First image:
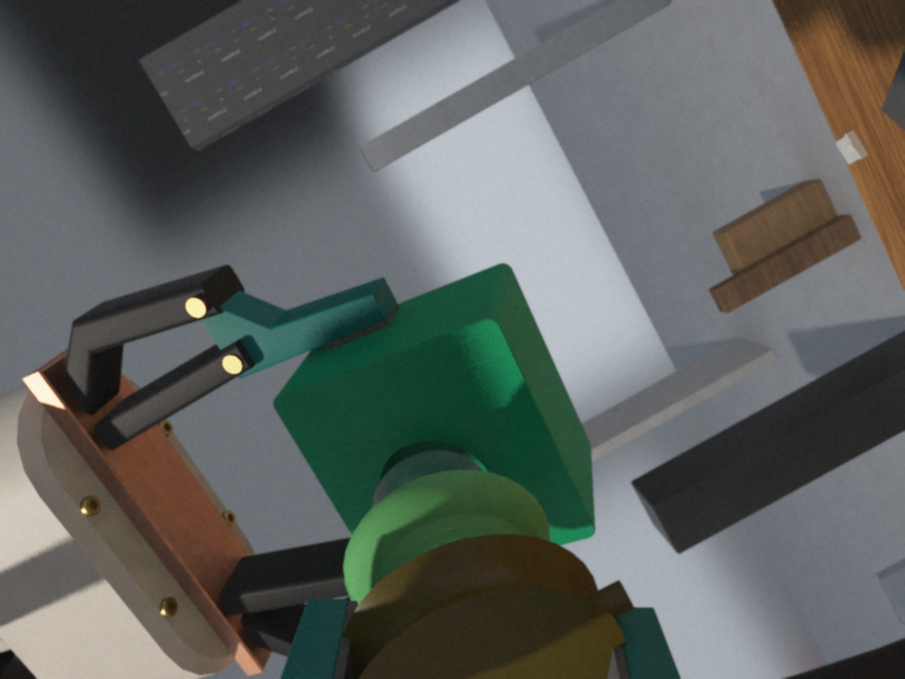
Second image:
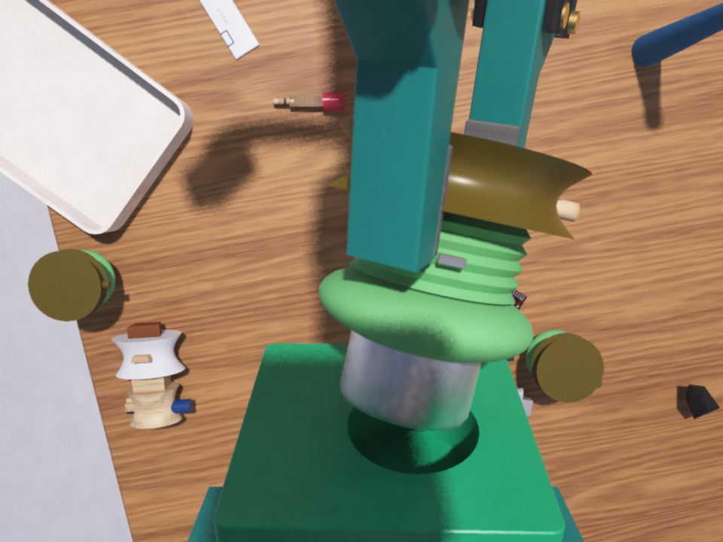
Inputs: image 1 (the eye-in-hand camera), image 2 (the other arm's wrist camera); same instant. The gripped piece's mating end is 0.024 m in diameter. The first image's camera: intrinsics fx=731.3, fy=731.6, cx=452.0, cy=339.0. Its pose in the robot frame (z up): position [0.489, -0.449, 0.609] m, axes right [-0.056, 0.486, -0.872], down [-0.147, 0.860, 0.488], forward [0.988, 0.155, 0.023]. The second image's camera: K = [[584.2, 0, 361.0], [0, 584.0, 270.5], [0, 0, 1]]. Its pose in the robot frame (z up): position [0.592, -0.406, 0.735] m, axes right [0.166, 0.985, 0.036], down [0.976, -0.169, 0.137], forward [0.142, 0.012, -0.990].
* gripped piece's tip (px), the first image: (430, 496)
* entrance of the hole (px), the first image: (436, 490)
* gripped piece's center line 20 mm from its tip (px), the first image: (452, 567)
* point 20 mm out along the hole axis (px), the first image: (418, 554)
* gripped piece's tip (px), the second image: (402, 402)
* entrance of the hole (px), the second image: (412, 425)
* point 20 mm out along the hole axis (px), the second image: (417, 333)
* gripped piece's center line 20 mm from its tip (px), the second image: (427, 297)
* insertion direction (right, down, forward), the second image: [0.00, 0.90, 0.43]
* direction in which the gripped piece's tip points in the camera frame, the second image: [-0.21, 0.97, 0.13]
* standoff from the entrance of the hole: 4.8 mm
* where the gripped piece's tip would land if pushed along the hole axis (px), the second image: (401, 423)
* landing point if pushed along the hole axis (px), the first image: (433, 482)
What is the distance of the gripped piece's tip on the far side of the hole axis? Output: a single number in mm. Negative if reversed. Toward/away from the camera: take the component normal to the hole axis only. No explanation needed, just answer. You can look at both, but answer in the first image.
-1.8
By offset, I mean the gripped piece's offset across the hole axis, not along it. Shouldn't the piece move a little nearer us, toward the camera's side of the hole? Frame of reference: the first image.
No
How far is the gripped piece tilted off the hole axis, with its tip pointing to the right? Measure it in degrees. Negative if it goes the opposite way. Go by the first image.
-22
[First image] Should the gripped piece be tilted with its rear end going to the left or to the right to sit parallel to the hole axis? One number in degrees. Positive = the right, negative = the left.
-22
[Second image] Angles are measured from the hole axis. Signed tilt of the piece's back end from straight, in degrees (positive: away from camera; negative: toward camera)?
+19°
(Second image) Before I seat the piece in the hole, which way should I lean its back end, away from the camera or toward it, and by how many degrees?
Toward the camera, by 19 degrees.
